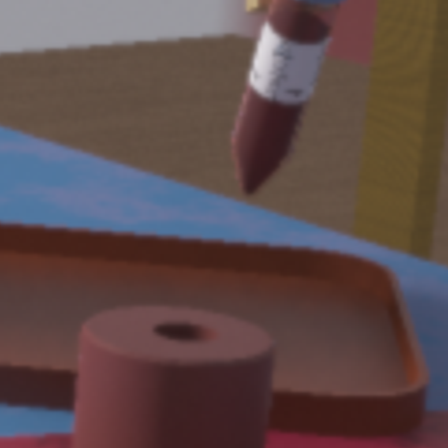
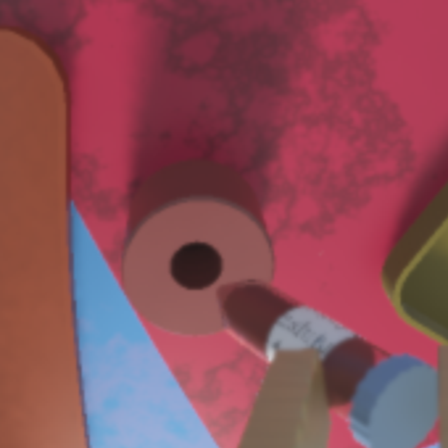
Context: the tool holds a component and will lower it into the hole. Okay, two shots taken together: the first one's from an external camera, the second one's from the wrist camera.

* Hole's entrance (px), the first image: (185, 332)
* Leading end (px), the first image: (248, 192)
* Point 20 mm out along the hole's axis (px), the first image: (192, 255)
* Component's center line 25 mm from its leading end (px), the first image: (273, 110)
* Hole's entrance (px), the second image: (196, 266)
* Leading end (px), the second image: (222, 291)
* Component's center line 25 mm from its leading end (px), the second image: (276, 327)
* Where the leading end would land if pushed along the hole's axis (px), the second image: (213, 230)
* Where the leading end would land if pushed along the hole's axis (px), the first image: (233, 341)
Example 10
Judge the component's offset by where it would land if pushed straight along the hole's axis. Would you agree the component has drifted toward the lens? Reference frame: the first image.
Yes
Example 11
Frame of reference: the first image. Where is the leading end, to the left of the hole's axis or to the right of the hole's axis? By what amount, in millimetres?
12 mm right
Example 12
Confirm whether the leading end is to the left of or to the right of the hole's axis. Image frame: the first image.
Right
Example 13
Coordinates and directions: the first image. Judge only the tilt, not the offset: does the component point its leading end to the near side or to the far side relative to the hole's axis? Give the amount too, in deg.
23 degrees to the far side
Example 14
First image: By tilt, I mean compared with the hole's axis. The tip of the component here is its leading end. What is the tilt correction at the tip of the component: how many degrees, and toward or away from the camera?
23° toward the camera
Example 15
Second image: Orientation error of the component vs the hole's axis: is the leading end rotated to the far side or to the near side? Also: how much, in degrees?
5 degrees to the far side
